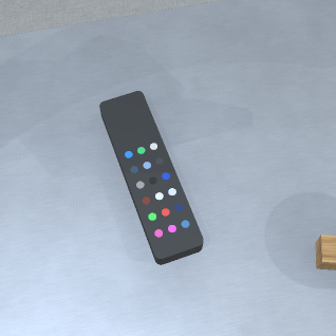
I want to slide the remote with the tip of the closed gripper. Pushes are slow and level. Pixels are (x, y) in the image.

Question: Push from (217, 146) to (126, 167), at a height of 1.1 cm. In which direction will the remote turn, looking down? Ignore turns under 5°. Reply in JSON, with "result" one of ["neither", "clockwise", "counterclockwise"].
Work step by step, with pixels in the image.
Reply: In the image, it goes mostly left.
The center of mass is at (148, 173).
The push's line passes above the center of mass.
Pushing left, above the center of mass, turns it counterclockwise.
Answer: {"result": "counterclockwise"}
